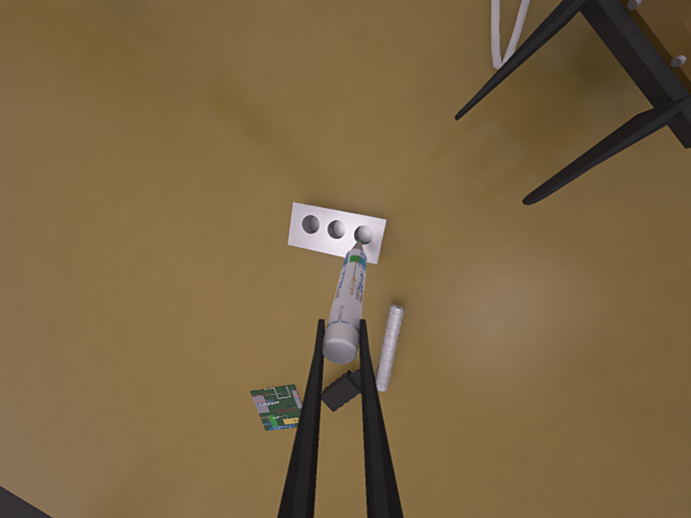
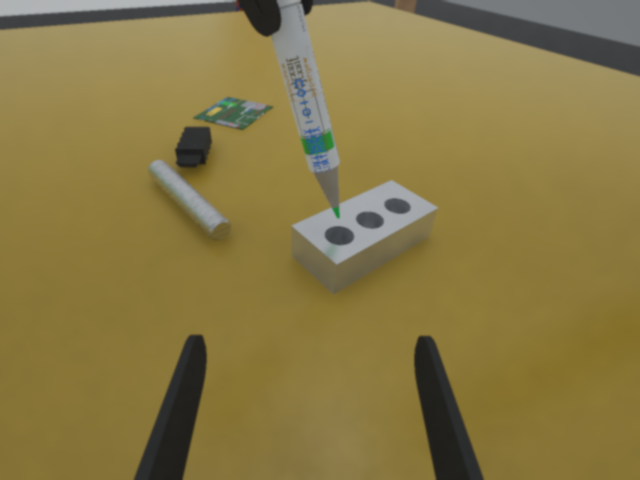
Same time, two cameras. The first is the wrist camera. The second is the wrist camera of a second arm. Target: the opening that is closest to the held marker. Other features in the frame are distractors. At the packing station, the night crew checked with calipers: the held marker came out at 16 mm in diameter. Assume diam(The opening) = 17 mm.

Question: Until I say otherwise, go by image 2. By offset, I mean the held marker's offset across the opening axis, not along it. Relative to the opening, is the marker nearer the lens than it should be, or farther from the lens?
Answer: Farther

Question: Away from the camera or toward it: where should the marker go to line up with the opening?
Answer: Toward it

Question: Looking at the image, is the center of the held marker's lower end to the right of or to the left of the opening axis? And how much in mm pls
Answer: left, 1.5 mm

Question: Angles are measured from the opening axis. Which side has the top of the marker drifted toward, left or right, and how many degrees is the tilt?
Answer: Left, 18°

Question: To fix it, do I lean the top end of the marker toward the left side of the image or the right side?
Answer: Right side

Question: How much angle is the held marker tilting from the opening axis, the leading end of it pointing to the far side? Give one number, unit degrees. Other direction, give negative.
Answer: -8
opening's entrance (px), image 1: (363,235)
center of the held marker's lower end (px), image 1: (359,239)
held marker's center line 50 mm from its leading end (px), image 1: (353,272)
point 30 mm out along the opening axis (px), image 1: (357,238)
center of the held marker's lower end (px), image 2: (338,218)
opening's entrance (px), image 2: (339,235)
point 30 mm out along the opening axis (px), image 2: (344,190)
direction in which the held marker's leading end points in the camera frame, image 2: [0.26, 0.83, 0.50]
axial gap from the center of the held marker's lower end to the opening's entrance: 9.6 mm
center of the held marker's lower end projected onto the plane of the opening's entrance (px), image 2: (337,231)
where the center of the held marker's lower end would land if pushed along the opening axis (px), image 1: (361,238)

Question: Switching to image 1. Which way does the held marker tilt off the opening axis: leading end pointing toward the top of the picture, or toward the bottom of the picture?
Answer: up
